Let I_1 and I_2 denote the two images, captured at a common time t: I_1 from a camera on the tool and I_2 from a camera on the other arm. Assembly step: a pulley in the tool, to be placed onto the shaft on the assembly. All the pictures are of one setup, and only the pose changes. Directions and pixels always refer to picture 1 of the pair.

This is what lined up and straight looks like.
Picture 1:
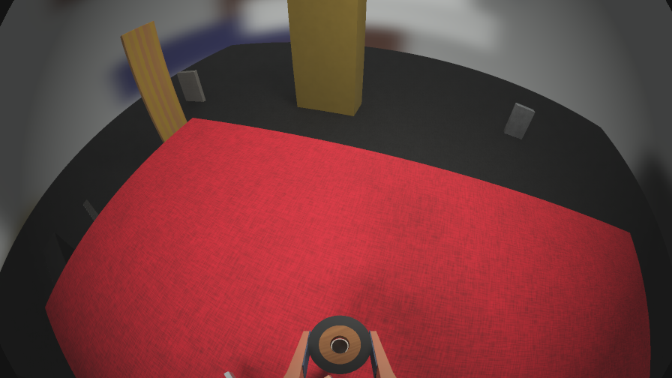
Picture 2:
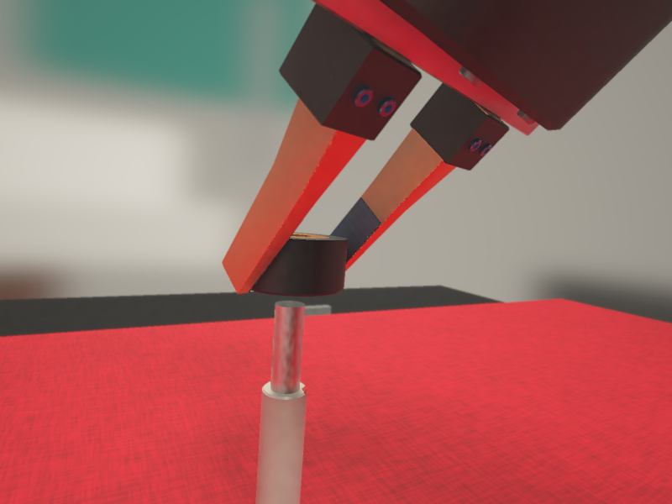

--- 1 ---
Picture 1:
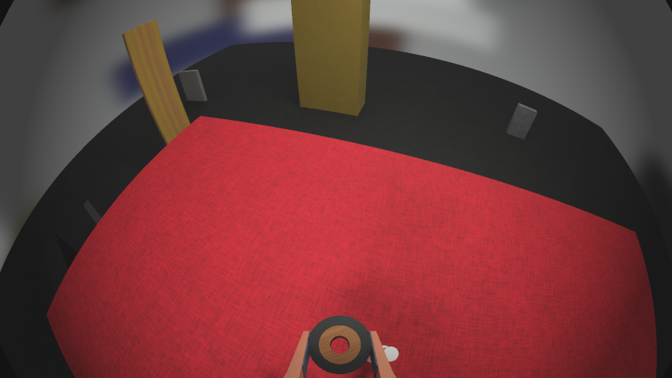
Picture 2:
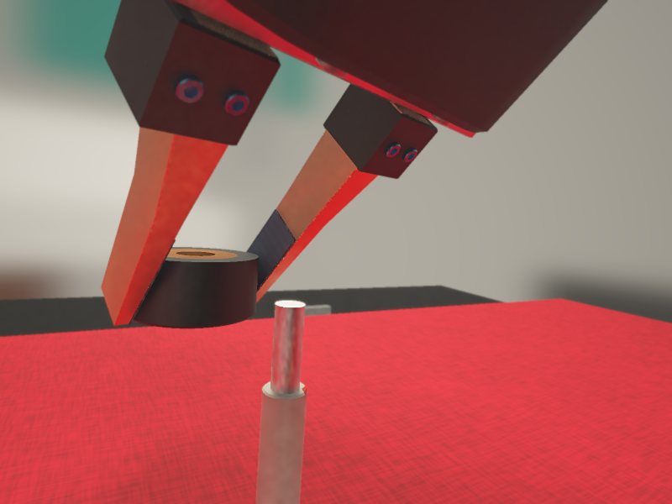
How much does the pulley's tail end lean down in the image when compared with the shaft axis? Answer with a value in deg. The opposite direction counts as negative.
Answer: 0

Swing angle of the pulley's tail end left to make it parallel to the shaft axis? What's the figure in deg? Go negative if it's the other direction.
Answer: 0

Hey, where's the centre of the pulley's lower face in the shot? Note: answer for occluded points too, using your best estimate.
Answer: (339, 345)

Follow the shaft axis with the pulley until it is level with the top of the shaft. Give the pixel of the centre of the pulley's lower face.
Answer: (339, 345)

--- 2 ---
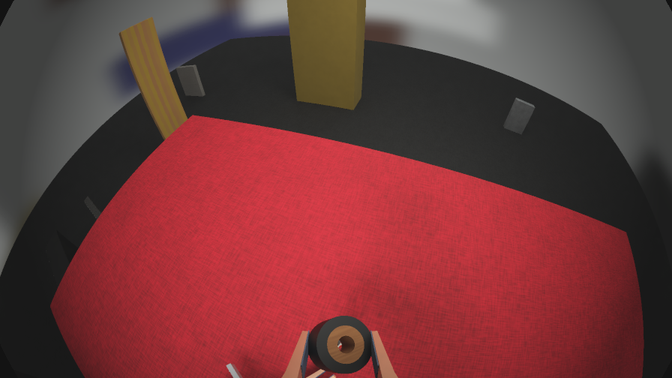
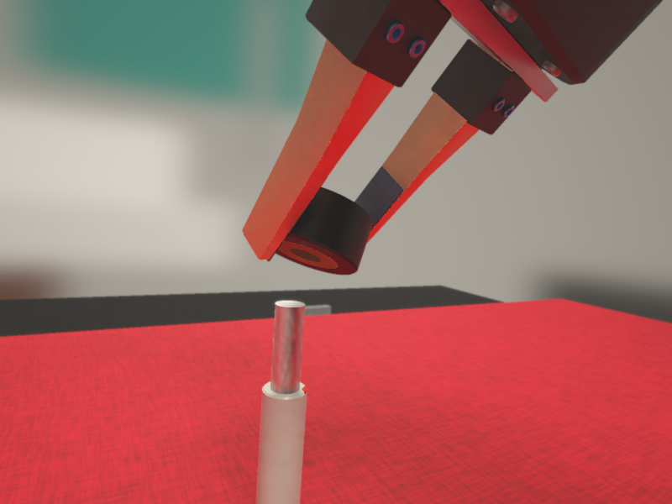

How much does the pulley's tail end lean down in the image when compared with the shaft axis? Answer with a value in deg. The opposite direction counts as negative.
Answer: -2

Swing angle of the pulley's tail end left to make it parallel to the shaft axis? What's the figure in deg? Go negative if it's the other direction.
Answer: +25

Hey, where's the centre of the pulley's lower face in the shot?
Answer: (333, 345)

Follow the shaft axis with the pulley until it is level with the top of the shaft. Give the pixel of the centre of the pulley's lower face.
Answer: (334, 346)
